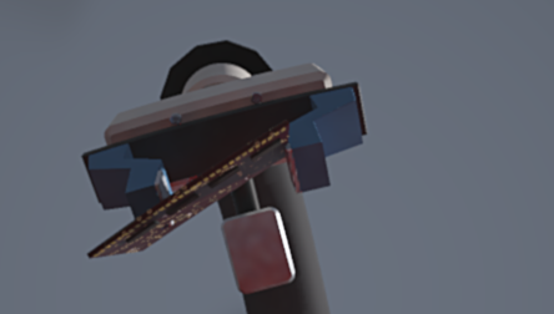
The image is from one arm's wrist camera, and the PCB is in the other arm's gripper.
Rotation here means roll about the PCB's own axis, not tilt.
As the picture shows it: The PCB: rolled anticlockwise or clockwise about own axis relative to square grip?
Anticlockwise
